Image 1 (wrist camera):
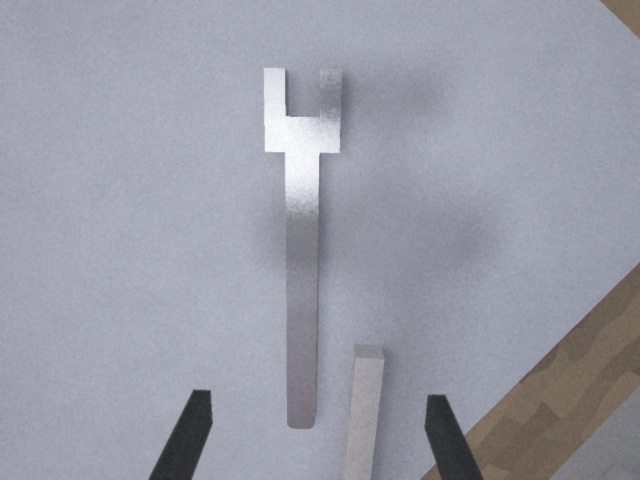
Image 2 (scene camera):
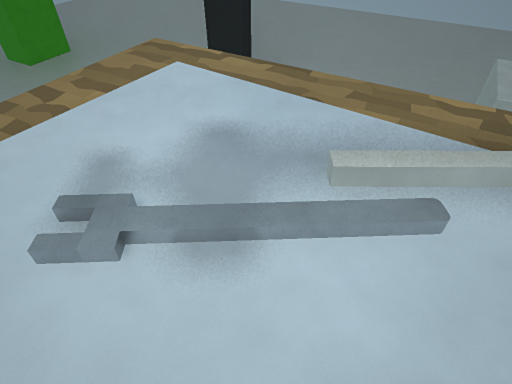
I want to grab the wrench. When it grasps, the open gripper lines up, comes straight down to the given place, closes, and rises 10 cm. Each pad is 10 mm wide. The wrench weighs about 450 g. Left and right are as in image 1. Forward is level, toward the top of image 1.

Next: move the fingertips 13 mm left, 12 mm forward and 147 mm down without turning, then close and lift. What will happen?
The fingers miss it, and close on air.

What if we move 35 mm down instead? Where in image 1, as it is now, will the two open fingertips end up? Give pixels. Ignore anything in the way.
(240, 337) and (400, 340)

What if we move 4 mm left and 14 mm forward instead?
(193, 356) and (414, 360)

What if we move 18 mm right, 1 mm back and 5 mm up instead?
(284, 423) and (507, 428)
